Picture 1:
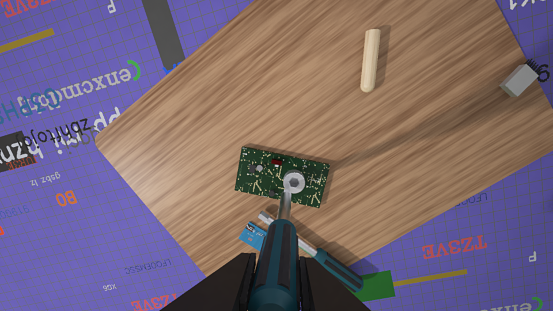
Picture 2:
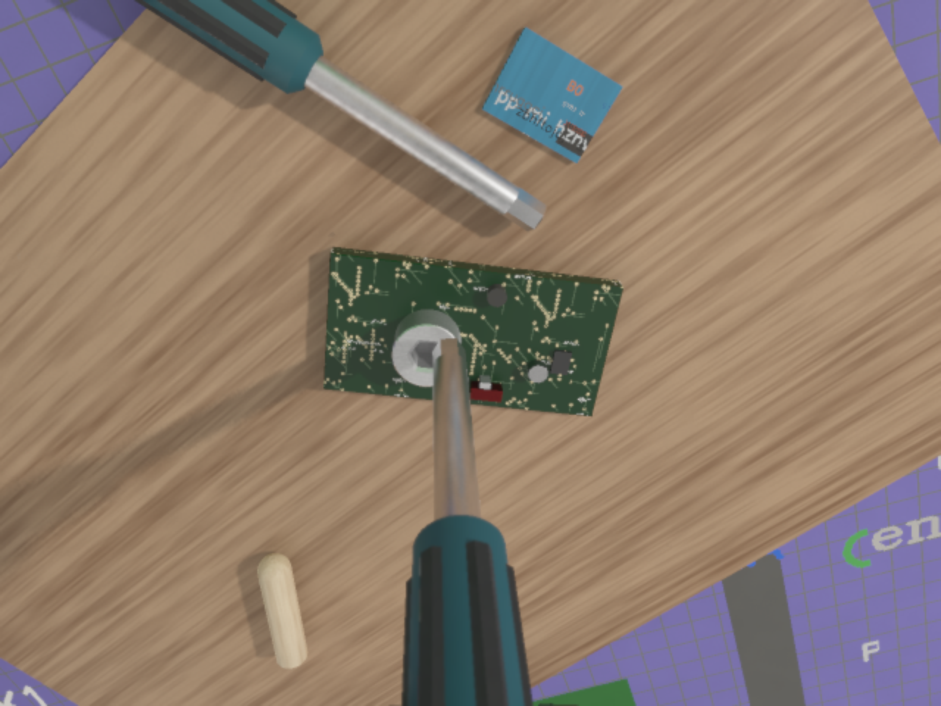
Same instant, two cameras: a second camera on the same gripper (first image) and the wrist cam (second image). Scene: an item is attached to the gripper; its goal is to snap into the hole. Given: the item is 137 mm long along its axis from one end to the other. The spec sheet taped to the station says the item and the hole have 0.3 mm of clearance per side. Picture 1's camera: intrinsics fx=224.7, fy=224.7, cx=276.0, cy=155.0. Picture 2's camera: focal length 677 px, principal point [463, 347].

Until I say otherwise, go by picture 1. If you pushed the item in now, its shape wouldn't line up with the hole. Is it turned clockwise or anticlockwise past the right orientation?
It's turned anticlockwise past it.

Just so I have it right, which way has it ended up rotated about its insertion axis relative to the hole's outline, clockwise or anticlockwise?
Anticlockwise

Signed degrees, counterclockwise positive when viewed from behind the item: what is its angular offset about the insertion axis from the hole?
+8.2

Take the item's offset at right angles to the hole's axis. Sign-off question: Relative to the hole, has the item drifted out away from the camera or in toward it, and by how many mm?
Out away from the camera, 6.7 mm

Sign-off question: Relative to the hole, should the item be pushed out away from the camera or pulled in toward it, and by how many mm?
In toward the camera, 6.7 mm

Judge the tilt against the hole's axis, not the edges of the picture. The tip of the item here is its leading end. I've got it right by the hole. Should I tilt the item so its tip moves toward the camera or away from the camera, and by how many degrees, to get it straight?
Tip toward the camera, 3.3°

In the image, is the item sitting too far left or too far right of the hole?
Left

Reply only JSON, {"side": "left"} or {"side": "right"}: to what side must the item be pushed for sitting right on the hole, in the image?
{"side": "right"}

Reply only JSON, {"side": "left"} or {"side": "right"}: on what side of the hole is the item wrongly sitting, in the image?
{"side": "left"}
